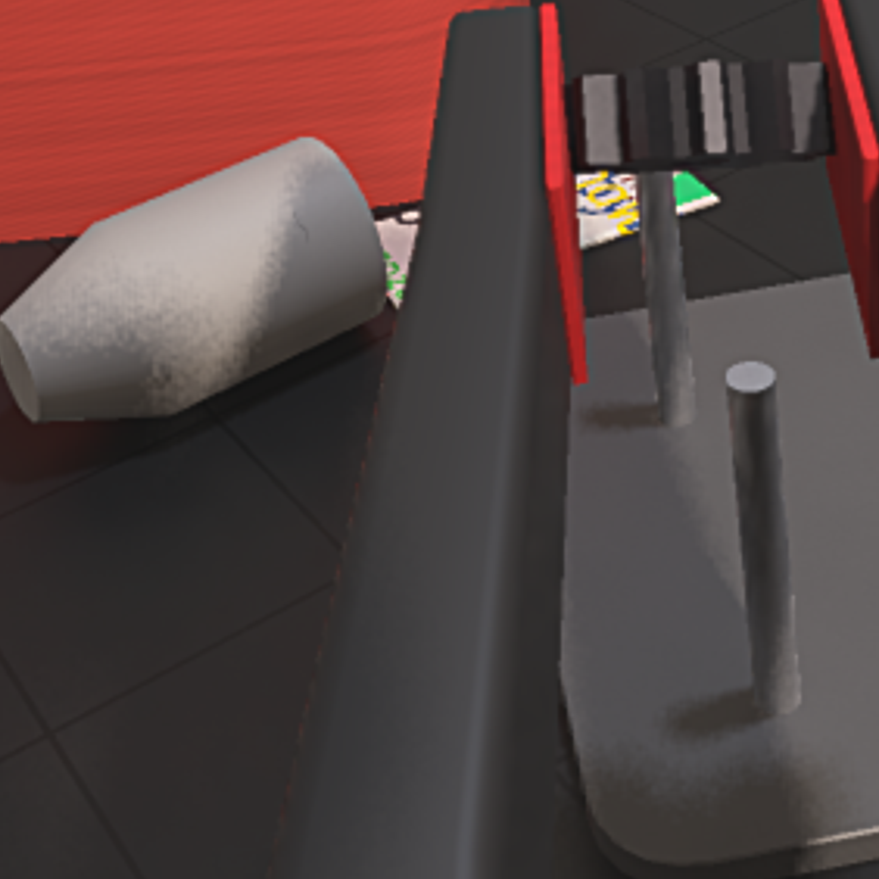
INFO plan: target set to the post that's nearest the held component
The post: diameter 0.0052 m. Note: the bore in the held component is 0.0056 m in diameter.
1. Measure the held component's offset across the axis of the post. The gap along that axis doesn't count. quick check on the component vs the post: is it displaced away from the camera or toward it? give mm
toward the camera, 15 mm
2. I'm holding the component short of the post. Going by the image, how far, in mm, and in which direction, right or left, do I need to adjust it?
3 mm, right
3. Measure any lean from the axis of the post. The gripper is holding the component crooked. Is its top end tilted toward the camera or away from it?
away
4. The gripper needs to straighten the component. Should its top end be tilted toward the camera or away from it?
toward
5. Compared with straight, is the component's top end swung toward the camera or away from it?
The top end is swung away from the camera.
